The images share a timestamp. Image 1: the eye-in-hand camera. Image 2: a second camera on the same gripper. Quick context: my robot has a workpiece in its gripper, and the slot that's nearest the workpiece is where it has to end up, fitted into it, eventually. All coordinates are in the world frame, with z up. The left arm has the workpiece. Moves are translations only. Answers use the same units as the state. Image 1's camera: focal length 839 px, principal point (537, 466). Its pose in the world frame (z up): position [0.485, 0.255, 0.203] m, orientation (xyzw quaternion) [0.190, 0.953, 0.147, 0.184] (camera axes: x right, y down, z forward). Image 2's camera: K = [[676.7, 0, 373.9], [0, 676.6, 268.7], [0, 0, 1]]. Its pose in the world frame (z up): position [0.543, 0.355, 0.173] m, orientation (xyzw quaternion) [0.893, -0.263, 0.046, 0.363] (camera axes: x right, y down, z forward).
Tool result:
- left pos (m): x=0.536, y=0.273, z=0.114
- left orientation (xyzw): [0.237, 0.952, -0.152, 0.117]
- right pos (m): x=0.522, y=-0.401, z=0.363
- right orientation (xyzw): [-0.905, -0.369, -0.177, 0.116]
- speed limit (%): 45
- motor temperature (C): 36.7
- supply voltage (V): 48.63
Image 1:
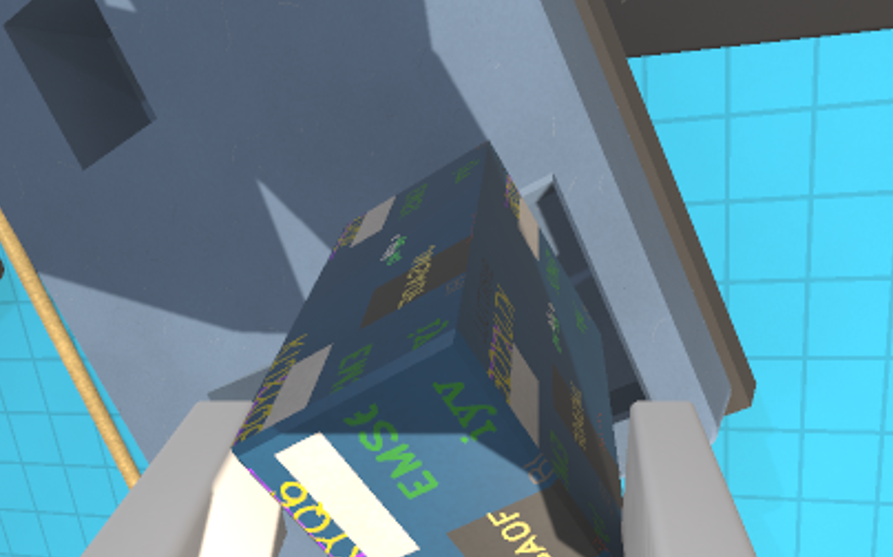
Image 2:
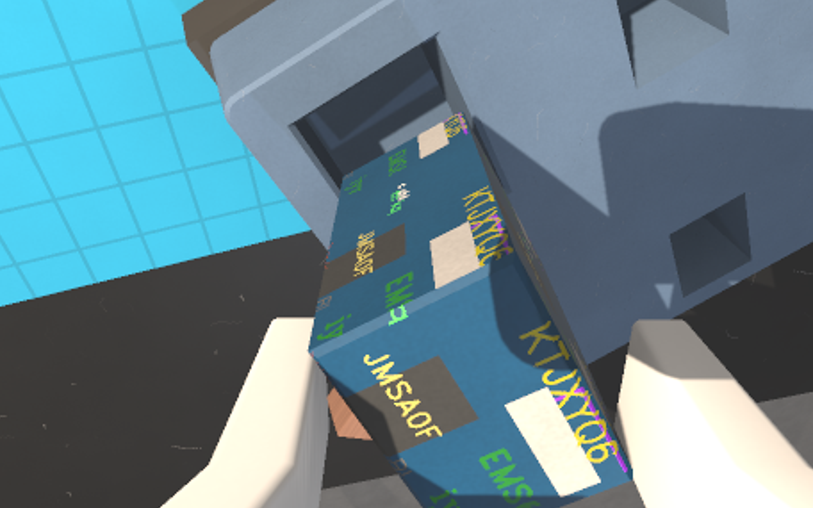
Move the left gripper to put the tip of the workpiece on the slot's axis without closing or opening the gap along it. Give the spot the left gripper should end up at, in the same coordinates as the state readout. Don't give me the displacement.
x=0.536, y=0.285, z=0.114
